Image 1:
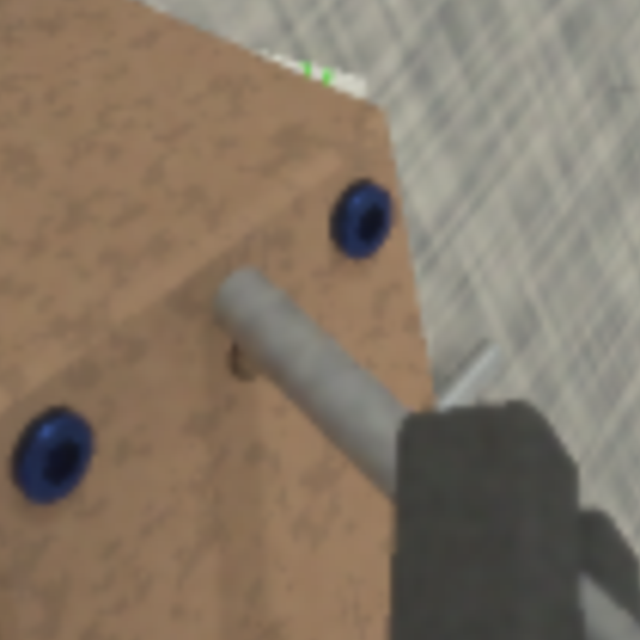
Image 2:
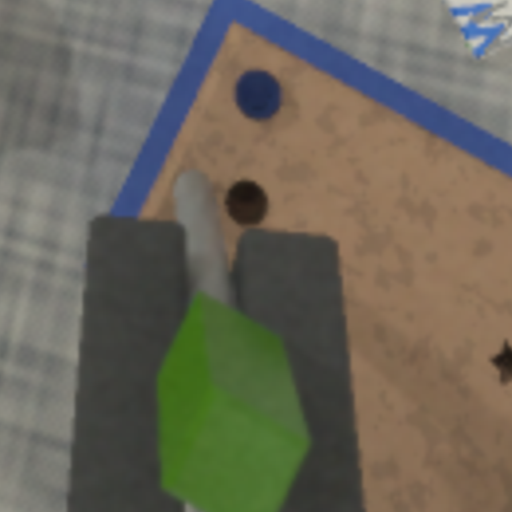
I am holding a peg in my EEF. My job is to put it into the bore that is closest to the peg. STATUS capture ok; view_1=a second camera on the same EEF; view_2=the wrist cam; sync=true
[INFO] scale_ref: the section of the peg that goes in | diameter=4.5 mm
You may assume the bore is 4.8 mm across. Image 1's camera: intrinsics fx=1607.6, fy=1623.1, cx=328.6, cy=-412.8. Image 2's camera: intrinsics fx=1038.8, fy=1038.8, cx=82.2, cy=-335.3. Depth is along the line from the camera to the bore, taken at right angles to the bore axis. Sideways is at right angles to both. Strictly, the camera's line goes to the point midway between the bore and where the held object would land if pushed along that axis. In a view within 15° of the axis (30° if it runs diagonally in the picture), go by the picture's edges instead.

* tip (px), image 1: [238, 298]
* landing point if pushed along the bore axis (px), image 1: [224, 289]
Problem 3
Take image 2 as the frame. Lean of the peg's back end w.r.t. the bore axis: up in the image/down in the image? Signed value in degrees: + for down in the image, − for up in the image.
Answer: 9
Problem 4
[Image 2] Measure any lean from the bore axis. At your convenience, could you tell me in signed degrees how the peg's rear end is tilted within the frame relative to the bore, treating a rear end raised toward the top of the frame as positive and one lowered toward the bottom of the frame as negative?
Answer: -9°
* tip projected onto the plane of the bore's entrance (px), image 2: [194, 188]
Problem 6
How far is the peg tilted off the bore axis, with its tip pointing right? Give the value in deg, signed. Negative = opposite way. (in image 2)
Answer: -4
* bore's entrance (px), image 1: [255, 346]
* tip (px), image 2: [193, 191]
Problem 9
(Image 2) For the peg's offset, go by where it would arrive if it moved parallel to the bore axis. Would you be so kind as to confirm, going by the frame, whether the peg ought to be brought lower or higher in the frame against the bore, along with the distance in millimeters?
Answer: Lower, 1.4 mm
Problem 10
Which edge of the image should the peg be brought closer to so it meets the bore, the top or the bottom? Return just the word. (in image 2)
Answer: bottom
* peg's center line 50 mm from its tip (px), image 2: [234, 455]
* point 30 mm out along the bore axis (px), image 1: [599, 567]
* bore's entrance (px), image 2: [247, 203]
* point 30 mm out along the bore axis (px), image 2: [253, 266]
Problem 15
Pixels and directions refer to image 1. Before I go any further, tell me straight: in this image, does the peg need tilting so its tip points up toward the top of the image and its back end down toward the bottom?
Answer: No
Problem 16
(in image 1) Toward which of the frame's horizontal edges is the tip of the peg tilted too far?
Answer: Toward the top edge
